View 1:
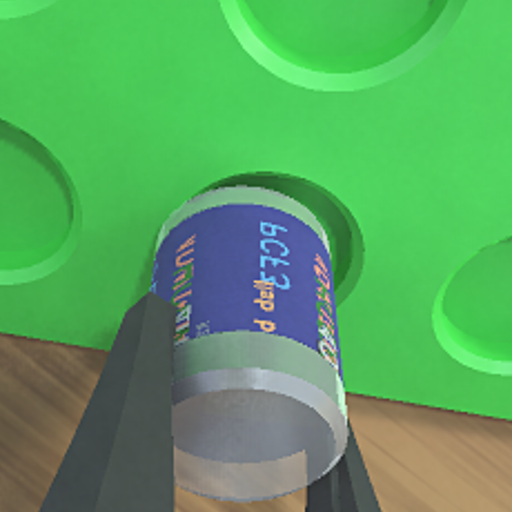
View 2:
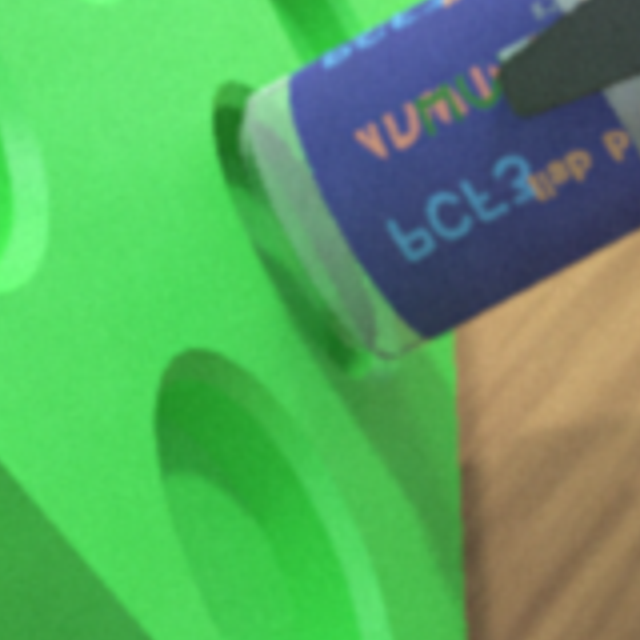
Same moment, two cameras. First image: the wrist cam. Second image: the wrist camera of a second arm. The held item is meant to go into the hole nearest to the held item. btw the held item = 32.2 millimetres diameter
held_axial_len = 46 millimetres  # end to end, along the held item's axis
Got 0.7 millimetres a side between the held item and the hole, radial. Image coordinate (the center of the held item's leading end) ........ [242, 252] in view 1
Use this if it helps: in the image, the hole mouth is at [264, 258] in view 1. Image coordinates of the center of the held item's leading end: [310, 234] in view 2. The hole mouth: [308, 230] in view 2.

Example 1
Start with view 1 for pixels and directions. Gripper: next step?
Swing the held item's rear end 2.6° left and 2.1° to the near side, pivoting on its leading end. Move the held item 4.3 mm right and 2.3 mm to the far side. Then slide it straight in.
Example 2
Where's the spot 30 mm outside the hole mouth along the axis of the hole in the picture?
[259, 371]
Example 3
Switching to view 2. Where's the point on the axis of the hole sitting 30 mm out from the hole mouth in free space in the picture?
[543, 100]
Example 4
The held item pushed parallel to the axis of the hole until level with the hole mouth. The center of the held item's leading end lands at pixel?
[298, 241]
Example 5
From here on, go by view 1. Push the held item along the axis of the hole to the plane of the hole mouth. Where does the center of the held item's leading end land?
[242, 247]
